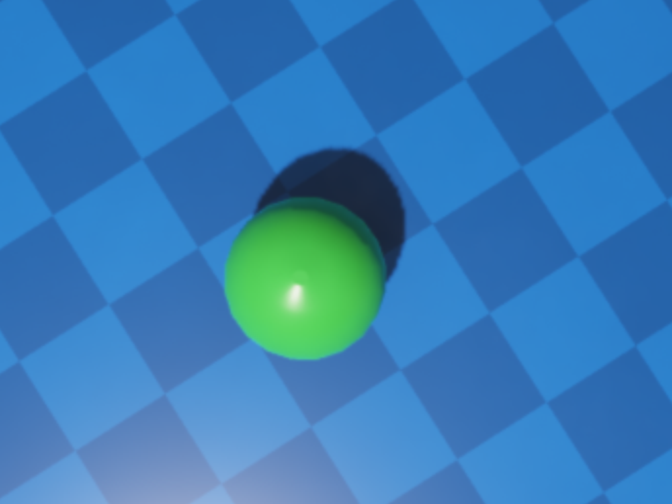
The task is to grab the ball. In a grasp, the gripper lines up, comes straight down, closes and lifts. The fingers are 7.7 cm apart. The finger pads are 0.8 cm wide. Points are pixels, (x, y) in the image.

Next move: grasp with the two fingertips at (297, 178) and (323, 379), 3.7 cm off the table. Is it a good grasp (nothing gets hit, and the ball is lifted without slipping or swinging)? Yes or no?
Yes
